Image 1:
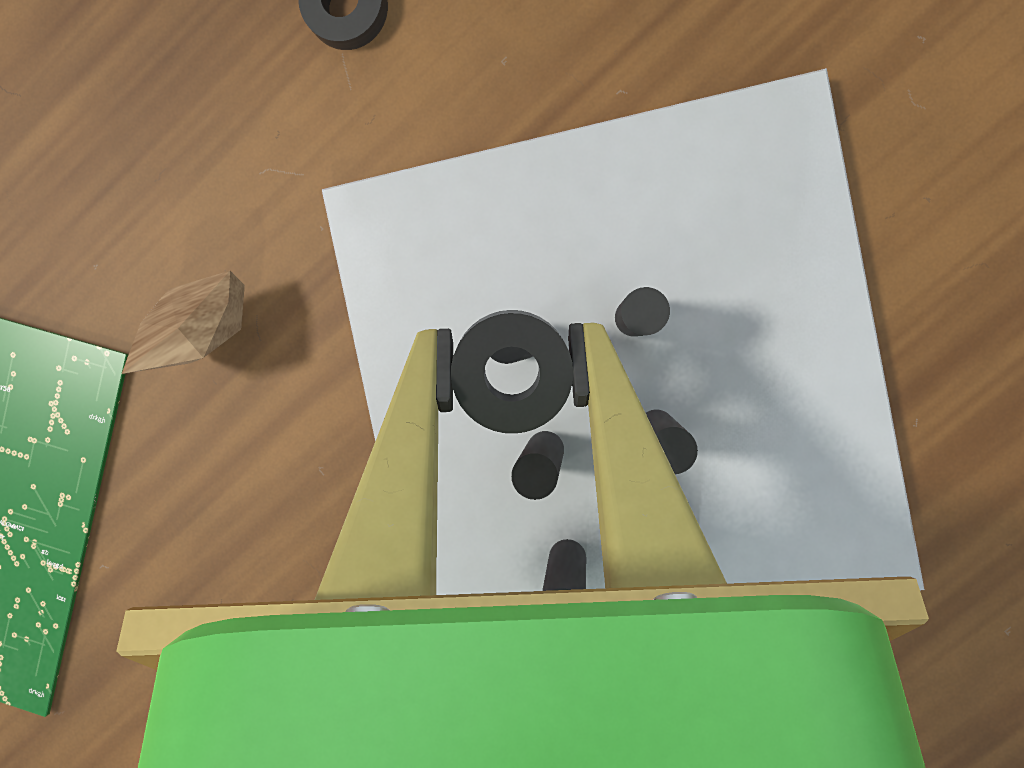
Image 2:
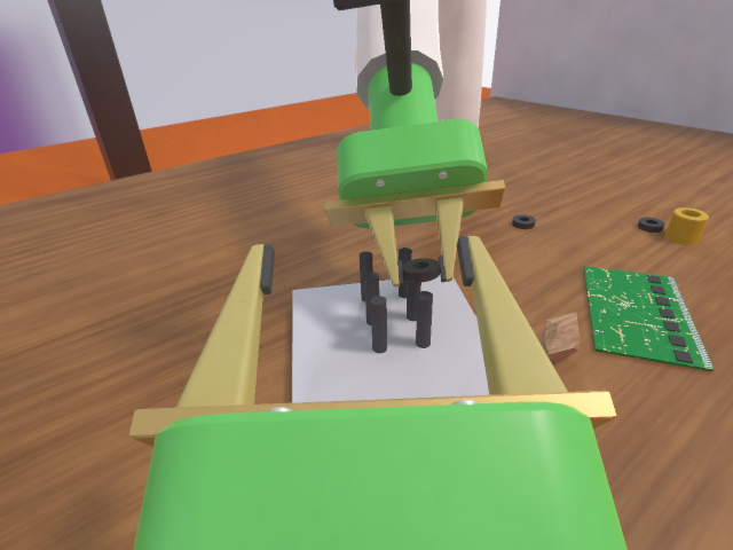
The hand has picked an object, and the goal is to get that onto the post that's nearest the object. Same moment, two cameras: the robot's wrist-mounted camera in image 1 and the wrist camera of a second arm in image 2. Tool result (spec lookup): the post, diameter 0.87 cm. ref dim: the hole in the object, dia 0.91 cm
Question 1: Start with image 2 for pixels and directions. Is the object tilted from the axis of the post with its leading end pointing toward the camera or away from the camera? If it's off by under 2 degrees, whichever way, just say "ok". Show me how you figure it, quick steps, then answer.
If it were straight, the object would be seen about 58° from end-on
It's seen about 66° from end-on
Its tail end leans 66 - 58 = 8° away from the camera, so its leading end points toward the camera
So: Toward
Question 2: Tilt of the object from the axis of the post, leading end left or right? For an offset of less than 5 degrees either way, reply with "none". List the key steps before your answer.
Leading end at (421, 274)
10 mm back along its center line: (420, 257)
If it were straight, that would be at (422, 258)
The difference has a component of 2.2 px left
At about 1.89 px/mm, that's 2.2 / 1.89 = 1.2 mm
Its tail end leans asin(1.2 / 10) = 7° that way, so its leading end points right
So: Right
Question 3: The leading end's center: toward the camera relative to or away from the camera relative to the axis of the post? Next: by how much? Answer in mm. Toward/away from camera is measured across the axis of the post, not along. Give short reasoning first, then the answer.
Leading end at (421, 274), post at (425, 295)
Gap along the axis ≈ 10.2 mm
Pushed straight on, it lands at (421, 290)
Its miss has a component of 4.7 px away from the camera
Scale that way ≈ 1.02 px/mm
Offset = 4.7 / 1.02 = 4.6 mm
So: Away, 4.6 mm
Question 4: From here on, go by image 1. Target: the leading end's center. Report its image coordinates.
(511, 368)
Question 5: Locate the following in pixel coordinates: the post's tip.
(506, 340)
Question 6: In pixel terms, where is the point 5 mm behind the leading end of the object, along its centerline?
(512, 373)
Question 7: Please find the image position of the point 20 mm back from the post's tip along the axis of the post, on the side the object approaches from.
(492, 340)
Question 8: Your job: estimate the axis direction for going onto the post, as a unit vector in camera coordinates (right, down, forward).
[0.10, -0.06, 0.99]
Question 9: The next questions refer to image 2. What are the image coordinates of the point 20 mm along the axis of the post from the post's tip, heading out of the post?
(426, 263)
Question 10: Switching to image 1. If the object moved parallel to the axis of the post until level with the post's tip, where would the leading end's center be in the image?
(517, 366)
